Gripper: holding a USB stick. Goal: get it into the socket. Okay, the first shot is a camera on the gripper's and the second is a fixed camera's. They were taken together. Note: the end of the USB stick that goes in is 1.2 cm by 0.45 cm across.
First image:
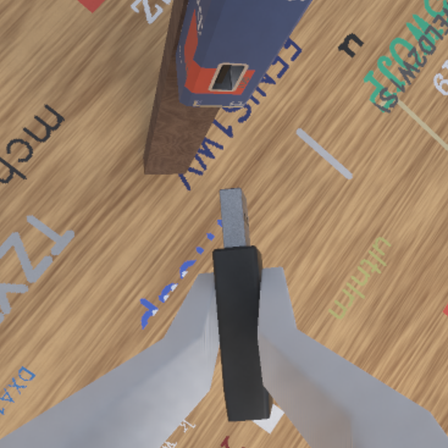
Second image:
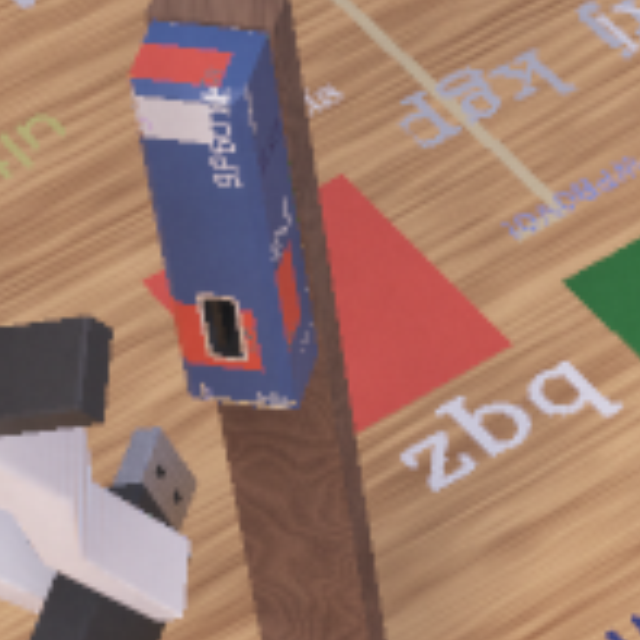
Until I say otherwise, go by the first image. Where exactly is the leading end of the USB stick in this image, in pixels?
(233, 194)
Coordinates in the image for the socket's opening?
(227, 77)
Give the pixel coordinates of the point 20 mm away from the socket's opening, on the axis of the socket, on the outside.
(235, 170)
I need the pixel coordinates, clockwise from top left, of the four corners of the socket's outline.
(222, 64), (245, 65), (232, 90), (211, 89)
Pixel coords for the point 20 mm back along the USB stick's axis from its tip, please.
(241, 288)
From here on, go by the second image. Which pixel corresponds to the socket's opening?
(222, 327)
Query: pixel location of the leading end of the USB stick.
(166, 455)
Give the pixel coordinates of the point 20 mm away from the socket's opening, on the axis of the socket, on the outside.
(183, 430)
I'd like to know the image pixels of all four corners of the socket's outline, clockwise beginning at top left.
(201, 296), (233, 300), (243, 358), (211, 354)
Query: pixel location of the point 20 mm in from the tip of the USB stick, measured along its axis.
(124, 565)
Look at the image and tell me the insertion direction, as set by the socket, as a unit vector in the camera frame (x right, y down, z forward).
[0.21, -0.70, 0.69]
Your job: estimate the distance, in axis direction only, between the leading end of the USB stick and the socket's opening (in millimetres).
25.0
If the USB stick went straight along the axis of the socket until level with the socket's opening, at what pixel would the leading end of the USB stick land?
(216, 326)
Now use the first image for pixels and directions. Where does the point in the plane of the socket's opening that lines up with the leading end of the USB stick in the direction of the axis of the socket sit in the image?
(223, 77)
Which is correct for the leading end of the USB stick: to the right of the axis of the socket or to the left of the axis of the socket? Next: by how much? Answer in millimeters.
0.9 mm left
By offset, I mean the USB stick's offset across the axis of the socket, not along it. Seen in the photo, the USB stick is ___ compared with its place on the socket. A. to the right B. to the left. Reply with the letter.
B
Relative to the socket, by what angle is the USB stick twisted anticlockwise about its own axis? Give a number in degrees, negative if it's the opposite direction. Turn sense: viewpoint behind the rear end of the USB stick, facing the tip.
20
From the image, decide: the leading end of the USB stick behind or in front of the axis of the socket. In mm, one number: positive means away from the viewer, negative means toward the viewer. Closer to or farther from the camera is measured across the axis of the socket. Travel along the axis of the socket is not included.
-0.4
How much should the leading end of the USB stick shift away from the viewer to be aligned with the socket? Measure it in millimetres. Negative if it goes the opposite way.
0.4
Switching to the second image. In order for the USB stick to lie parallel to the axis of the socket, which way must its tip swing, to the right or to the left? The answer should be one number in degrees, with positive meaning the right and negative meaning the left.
0
